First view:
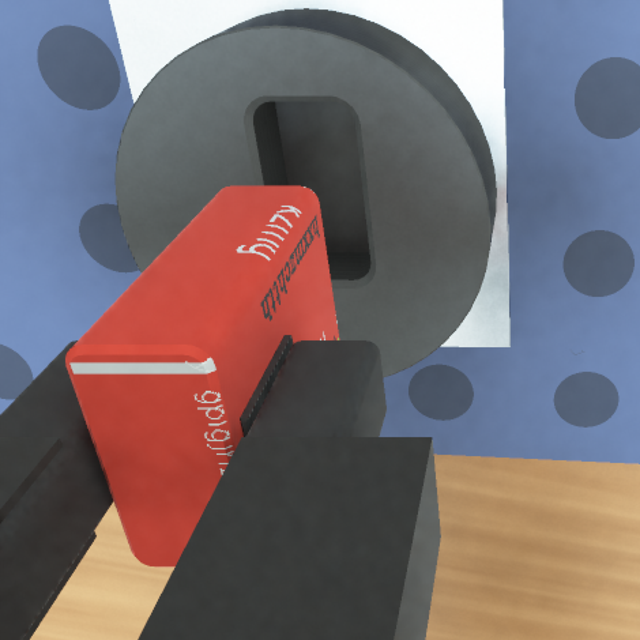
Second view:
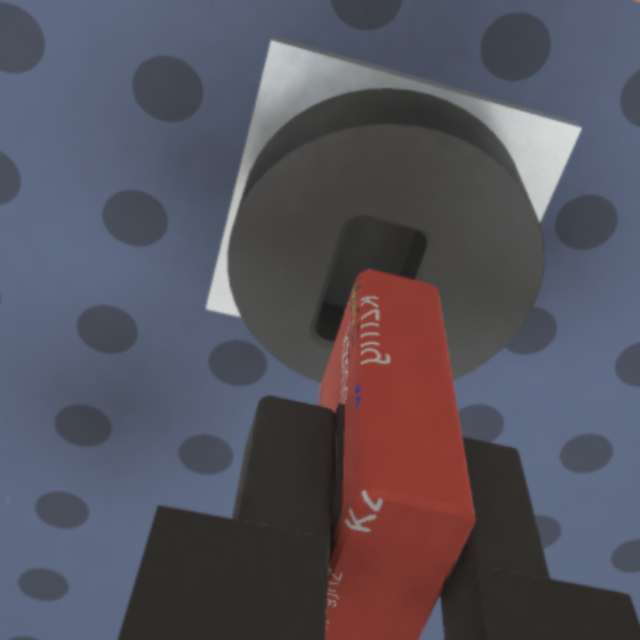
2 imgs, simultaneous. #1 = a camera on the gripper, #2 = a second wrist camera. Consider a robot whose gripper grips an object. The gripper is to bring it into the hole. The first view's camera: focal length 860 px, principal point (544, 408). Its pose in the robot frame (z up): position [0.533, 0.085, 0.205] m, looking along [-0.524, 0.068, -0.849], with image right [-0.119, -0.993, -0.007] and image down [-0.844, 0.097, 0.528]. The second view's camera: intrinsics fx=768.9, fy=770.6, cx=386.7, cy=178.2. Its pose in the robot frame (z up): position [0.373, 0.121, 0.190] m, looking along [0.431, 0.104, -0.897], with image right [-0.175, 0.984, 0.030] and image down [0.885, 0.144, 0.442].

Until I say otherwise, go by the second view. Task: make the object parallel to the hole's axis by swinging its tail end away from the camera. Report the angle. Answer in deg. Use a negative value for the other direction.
1
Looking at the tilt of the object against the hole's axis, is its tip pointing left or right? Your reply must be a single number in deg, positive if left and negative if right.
0
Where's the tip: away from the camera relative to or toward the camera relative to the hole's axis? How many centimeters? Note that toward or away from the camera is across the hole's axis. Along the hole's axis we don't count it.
Toward, 0.58 cm
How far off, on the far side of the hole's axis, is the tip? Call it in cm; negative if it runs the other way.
-0.58
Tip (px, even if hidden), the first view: (283, 278)
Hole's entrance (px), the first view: (312, 197)
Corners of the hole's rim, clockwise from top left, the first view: (247, 103), (351, 103), (371, 282), (278, 282)
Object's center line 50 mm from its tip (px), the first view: (190, 432)
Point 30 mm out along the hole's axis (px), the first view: (273, 251)
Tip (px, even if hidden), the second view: (377, 342)
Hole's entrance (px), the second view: (369, 290)
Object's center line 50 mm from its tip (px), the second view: (382, 539)
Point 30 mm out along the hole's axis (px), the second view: (371, 369)
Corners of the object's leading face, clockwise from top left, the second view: (363, 269), (437, 287), (389, 409), (321, 394)
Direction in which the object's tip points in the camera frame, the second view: [-0.03, -0.42, 0.91]
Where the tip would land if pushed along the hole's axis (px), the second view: (375, 270)
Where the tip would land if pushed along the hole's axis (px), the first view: (318, 225)
